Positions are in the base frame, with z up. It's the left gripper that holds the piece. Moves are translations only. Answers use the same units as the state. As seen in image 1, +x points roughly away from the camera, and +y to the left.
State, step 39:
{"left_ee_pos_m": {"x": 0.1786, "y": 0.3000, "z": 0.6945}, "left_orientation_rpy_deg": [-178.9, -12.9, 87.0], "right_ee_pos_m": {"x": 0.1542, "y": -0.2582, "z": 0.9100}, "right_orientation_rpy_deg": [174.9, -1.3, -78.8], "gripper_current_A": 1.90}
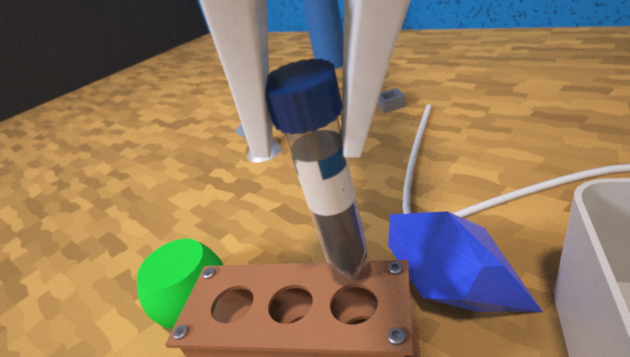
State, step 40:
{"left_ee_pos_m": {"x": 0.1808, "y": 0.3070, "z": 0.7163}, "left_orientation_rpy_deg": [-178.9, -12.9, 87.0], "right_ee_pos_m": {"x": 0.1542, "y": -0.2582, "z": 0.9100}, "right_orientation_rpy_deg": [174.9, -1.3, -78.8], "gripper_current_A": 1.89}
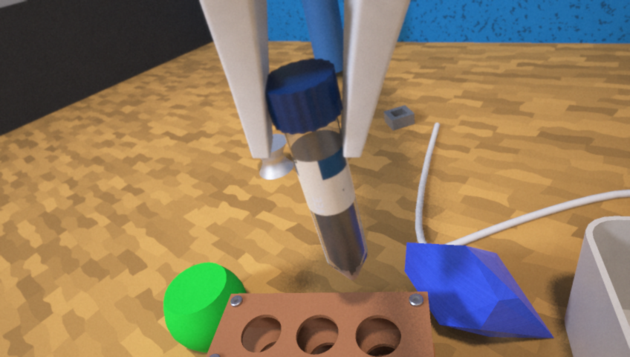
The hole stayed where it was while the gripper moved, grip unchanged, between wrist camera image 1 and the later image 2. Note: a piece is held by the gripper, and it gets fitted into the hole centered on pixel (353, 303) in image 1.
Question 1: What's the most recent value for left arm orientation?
[-178.9, -12.9, 87.0]
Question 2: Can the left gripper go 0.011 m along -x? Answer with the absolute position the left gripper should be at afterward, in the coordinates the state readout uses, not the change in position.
{"x": 0.1698, "y": 0.3070, "z": 0.7163}
